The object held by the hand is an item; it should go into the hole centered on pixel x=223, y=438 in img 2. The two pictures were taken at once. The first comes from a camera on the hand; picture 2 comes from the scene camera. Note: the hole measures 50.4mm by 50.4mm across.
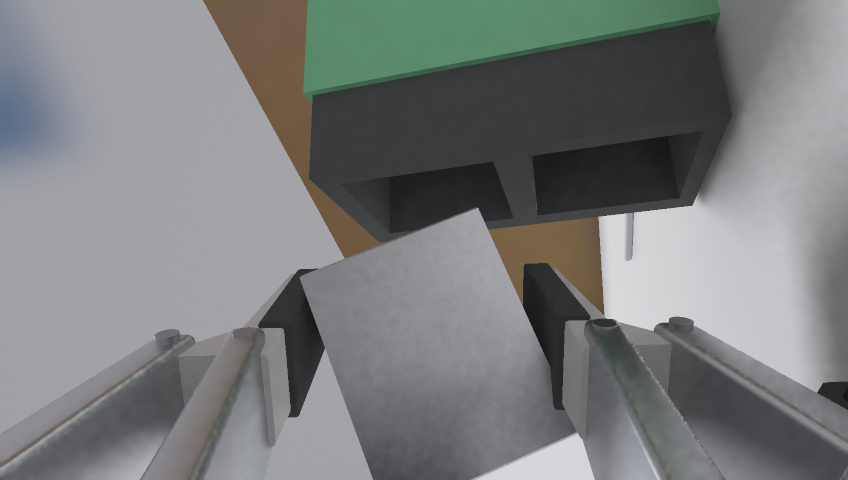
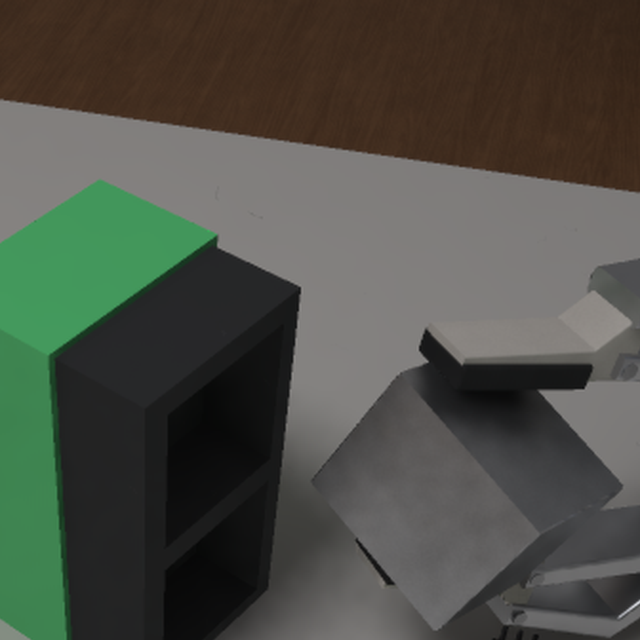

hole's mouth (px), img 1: [434, 202]
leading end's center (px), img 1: [393, 260]
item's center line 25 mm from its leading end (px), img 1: [427, 345]
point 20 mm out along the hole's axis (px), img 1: [436, 256]
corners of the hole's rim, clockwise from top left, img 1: [340, 184], [493, 161], [513, 218], [390, 233]
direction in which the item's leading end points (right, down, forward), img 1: [-0.38, -0.90, 0.22]
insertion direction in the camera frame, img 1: [-0.03, -0.94, 0.33]
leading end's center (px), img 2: [399, 410]
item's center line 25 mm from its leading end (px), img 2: [456, 475]
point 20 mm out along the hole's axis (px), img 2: [280, 469]
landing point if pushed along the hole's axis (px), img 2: [306, 363]
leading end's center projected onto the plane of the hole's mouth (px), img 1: [392, 154]

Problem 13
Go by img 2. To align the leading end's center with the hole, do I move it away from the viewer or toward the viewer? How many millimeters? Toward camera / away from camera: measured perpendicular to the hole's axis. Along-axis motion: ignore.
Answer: 26.1 mm toward

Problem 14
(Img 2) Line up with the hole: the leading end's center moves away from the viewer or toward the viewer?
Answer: toward

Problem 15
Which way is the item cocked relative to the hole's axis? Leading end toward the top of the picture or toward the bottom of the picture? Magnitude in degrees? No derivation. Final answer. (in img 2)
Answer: 21 deg up

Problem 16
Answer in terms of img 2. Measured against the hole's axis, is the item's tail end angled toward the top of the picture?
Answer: no

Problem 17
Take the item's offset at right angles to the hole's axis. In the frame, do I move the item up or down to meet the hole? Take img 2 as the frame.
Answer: down

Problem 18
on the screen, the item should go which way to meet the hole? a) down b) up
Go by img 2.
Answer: a

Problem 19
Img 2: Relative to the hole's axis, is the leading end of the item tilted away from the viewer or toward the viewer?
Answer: toward

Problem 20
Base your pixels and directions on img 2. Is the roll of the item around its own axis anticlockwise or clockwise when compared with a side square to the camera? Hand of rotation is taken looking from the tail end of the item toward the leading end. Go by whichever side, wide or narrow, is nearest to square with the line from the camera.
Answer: anticlockwise

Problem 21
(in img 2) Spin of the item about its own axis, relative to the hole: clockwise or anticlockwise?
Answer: clockwise
